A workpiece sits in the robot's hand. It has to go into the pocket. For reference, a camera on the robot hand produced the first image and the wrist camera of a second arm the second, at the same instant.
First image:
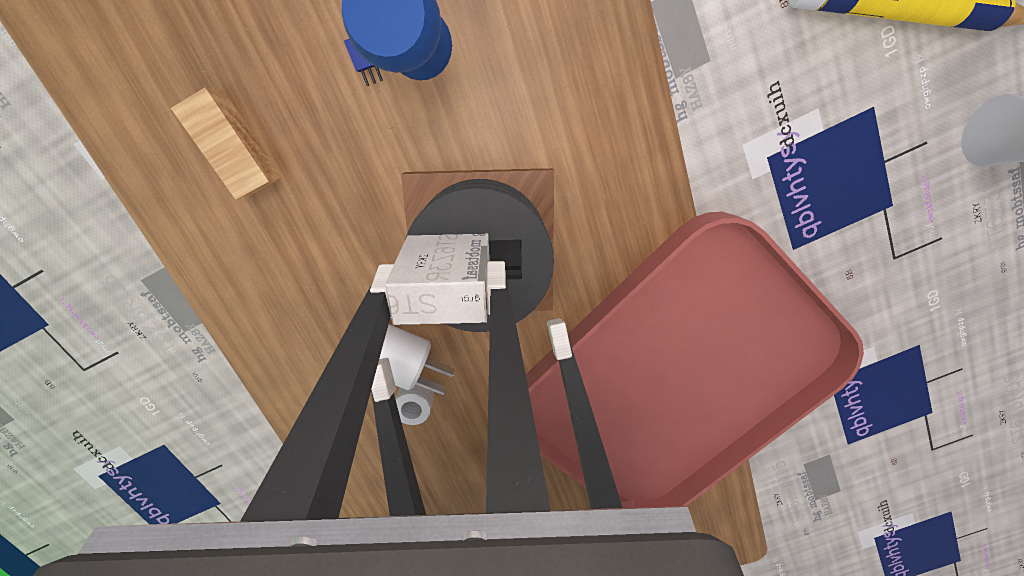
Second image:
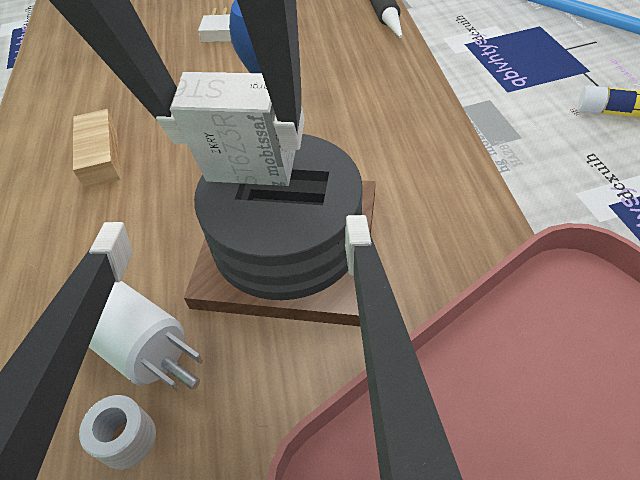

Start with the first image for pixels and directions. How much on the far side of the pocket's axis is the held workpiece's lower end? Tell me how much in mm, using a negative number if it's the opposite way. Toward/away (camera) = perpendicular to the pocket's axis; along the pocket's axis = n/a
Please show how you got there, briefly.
The first image: leading end at (449, 252), pocket at (482, 260)
The second image: leading end at (251, 167), pocket at (282, 185)
Let g be the gap along the axis, d the offset away from the first image's camera, and s the offset to the right in the first image
s ≈ -15.0 mm
In the first image it looks -1.8 mm out along the axis: 0.3 g + 0.95 d + 0.12 s = -1.8
In the second image it looks 9.5 mm out along the axis: 0.7 g - 0.59 d - 0.41 s = 9.5
Solving: g = 3.8 mm, d = -1.2 mm
=> -1.2
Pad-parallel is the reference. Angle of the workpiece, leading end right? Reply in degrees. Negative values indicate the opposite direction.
1
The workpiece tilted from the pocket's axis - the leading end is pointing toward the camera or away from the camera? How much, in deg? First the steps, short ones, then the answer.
If it were straight, the workpiece would be seen about 17° from end-on
It's seen about 26° from end-on
Its back end leans 26 - 17 = 9° away from the camera, so its leading end points toward the camera
=> toward, 9°
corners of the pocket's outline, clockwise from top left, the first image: (440, 241), (521, 239), (522, 279), (443, 281)
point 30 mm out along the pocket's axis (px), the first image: (479, 283)
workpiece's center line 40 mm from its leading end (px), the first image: (438, 299)
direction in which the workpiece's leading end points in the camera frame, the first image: [-0.01, -0.50, 0.87]
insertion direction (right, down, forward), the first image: [-0.02, -0.35, 0.94]
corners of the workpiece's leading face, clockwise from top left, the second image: (217, 150), (293, 153), (287, 185), (208, 181)
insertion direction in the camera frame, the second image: [0.07, 0.60, 0.80]
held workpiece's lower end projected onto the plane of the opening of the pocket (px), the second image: (252, 173)
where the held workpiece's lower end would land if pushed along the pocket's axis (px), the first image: (450, 249)
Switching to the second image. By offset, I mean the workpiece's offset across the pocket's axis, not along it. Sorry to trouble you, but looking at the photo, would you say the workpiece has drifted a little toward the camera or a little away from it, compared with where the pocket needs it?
away
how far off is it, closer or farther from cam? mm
farther, 10.0 mm
